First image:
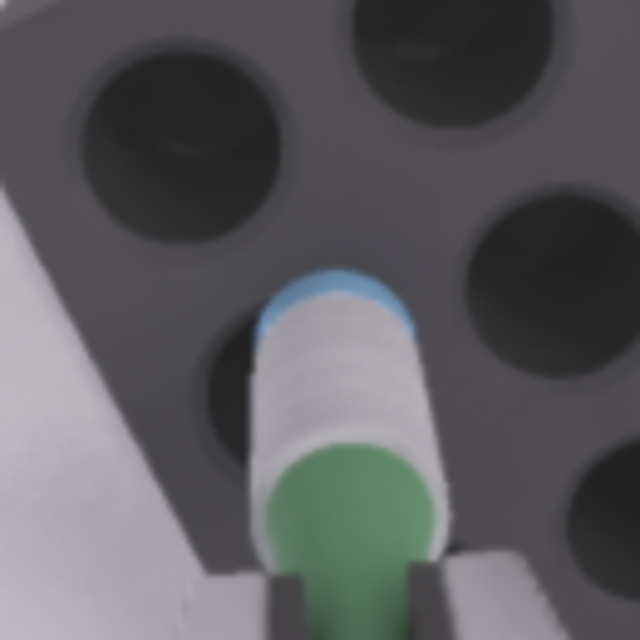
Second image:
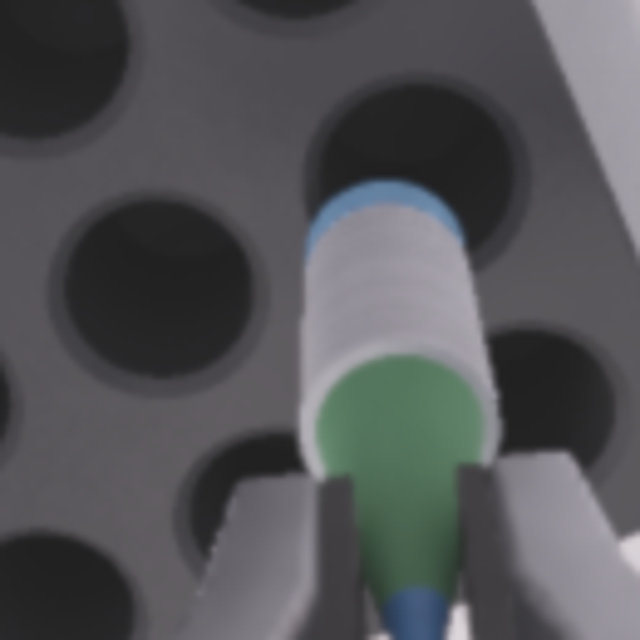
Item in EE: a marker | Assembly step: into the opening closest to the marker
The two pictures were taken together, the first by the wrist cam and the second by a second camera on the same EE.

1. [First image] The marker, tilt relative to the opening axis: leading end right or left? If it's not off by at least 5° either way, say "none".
none
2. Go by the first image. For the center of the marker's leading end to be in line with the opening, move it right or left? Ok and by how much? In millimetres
left, 3.9 mm
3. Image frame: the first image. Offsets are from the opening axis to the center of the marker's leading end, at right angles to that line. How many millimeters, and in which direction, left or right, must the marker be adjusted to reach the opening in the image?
3.9 mm, left
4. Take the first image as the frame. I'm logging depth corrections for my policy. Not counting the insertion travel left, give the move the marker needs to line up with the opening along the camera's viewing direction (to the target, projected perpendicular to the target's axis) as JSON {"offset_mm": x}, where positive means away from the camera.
{"offset_mm": 7.3}
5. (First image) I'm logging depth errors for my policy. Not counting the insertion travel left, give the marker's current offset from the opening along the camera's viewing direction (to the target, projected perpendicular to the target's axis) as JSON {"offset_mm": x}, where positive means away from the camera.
{"offset_mm": -7.3}
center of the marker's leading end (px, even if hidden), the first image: [334, 344]
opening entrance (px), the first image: [302, 402]
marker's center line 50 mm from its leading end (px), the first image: [352, 546]
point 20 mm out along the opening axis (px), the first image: [304, 475]
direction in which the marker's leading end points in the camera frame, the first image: [-0.06, -0.46, 0.89]
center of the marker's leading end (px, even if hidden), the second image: [384, 254]
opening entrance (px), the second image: [417, 183]
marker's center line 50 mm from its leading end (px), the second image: [402, 458]
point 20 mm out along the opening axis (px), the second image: [426, 245]
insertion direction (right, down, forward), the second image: [-0.06, -0.46, 0.89]
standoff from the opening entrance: 1.7 mm
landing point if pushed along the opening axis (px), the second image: [384, 248]
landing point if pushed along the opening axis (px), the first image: [334, 338]
